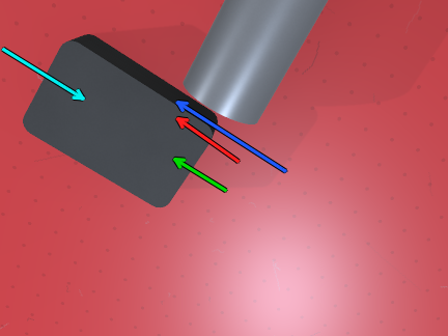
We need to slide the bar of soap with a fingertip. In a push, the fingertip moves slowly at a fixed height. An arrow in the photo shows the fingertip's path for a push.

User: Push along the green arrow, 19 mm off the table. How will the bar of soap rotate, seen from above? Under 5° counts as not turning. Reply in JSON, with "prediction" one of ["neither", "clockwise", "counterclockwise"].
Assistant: {"prediction": "neither"}

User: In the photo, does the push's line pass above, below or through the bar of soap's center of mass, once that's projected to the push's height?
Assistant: Through it
